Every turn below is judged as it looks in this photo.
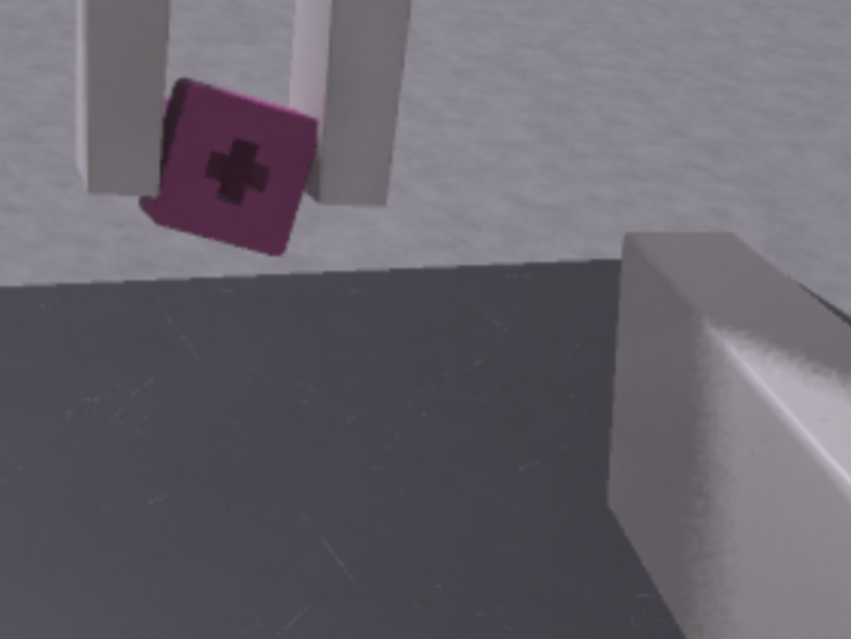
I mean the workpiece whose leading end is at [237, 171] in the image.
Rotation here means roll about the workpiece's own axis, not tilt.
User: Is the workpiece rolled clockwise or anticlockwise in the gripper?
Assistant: Clockwise
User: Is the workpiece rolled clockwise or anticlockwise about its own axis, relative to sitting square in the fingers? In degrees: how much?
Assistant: 13° clockwise
